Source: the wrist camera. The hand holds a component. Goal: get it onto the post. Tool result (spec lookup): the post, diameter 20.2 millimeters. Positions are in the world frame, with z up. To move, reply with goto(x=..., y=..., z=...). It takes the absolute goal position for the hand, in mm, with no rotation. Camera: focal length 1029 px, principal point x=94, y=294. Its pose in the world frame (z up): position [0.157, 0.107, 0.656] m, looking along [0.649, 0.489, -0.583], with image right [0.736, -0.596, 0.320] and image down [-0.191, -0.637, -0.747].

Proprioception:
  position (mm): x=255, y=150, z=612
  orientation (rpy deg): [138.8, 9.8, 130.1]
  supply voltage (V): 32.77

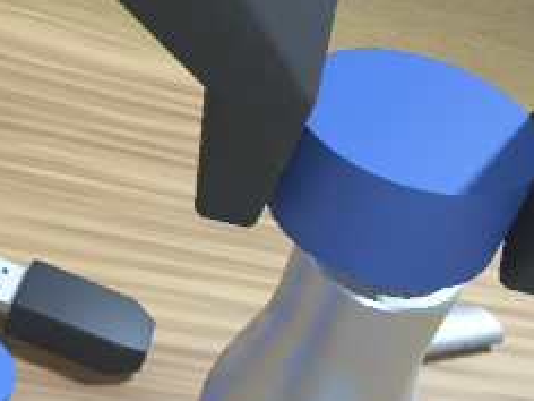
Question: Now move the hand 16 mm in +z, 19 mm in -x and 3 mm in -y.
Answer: goto(x=236, y=147, z=628)
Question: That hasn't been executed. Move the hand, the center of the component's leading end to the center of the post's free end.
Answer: goto(x=263, y=151, z=605)
